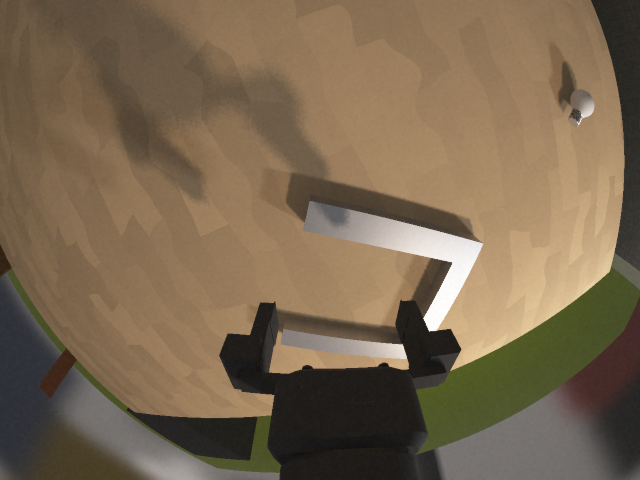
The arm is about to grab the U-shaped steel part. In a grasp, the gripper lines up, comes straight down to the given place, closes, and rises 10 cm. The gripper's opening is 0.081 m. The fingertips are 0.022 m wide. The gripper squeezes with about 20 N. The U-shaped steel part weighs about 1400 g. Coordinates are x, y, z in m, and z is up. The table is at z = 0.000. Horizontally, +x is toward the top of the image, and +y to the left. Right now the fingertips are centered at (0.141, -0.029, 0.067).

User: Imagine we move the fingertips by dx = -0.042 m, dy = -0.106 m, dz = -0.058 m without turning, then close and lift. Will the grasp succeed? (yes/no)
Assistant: no
